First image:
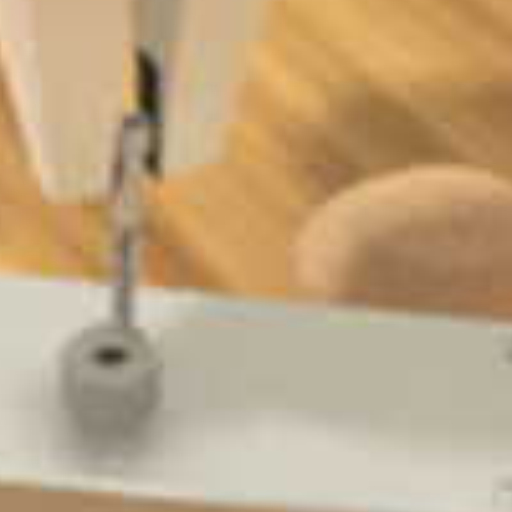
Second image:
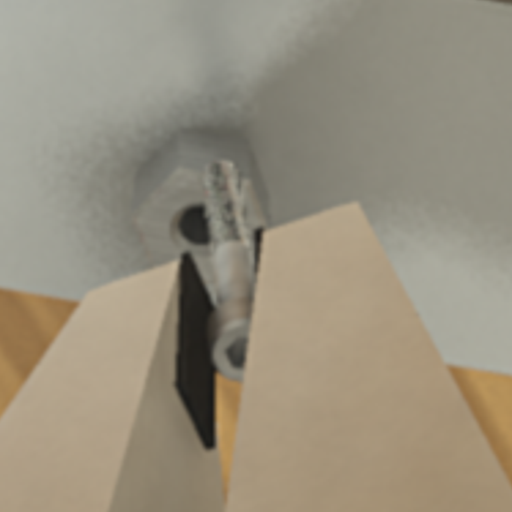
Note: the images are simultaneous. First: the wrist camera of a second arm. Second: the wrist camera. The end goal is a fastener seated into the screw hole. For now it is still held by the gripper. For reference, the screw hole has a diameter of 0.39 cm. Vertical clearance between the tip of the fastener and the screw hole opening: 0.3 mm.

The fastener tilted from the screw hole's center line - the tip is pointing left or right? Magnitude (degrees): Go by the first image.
3.2 degrees left
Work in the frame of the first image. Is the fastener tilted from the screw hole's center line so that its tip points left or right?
left
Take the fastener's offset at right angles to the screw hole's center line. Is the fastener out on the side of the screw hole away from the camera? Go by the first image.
Yes
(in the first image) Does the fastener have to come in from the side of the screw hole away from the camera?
Yes
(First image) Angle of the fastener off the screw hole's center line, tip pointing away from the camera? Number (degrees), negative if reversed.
-4.3
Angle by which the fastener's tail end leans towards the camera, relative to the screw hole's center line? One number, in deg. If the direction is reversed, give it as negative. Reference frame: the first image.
-4.3
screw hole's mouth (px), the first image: (110, 350)
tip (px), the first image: (122, 319)
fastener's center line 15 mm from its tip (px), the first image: (128, 206)
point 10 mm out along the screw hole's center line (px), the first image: (108, 280)
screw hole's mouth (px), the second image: (201, 229)
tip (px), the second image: (221, 176)
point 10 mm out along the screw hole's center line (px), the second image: (199, 301)
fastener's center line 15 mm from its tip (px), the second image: (233, 269)
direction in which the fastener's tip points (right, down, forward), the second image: [-0.07, -0.27, 0.96]
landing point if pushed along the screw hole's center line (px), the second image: (221, 174)
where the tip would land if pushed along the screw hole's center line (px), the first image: (122, 321)
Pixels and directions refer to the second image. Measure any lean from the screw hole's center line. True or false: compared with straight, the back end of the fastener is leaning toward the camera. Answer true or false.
true
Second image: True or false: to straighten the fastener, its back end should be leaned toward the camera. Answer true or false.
false
